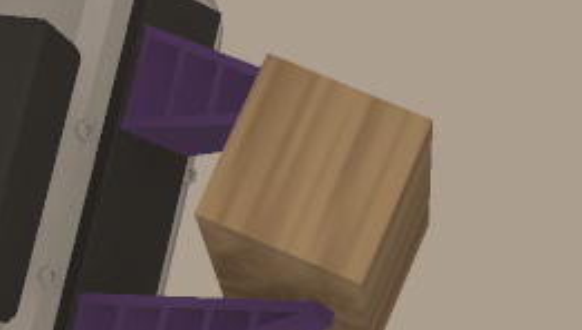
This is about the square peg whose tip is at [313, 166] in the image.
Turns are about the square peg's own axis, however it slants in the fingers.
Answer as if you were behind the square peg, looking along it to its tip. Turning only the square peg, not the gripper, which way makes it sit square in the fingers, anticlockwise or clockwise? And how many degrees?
clockwise, 12°

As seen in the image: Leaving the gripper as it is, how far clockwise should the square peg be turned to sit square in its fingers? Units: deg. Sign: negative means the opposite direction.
-12
